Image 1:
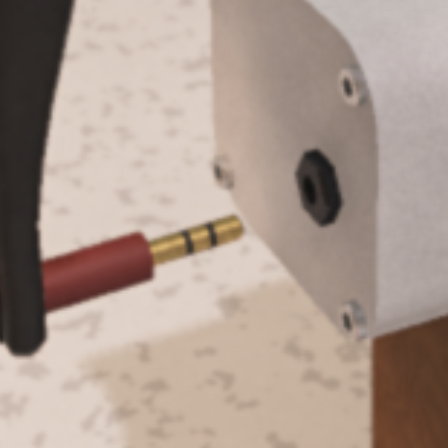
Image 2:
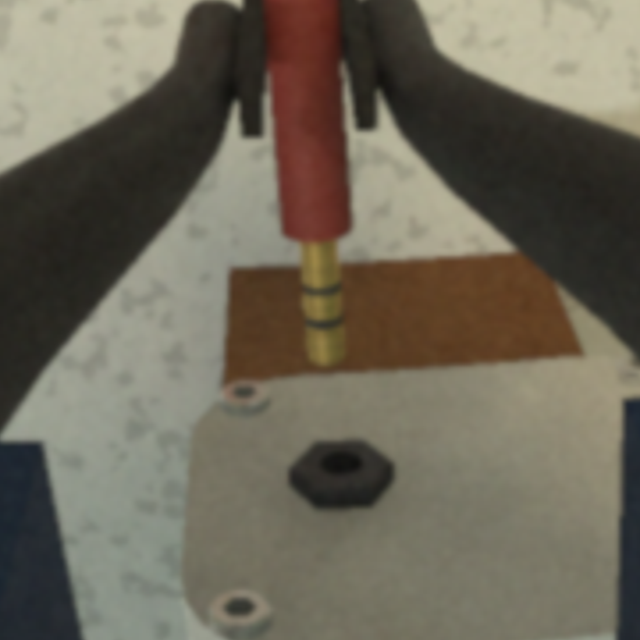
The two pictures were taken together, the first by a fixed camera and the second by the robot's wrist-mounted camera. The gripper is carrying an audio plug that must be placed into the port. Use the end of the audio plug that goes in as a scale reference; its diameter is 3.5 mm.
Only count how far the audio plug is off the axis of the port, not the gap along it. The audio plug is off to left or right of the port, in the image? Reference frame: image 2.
Left

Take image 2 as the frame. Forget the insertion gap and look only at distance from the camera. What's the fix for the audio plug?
Move it toward the camera.

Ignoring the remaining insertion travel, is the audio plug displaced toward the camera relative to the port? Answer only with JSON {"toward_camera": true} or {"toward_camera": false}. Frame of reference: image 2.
{"toward_camera": false}

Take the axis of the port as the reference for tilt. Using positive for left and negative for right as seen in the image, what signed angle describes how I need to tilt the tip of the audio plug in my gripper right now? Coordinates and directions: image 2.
2°

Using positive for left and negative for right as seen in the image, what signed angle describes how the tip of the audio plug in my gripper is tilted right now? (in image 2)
-2°

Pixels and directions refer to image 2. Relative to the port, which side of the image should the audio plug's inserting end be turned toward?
Left
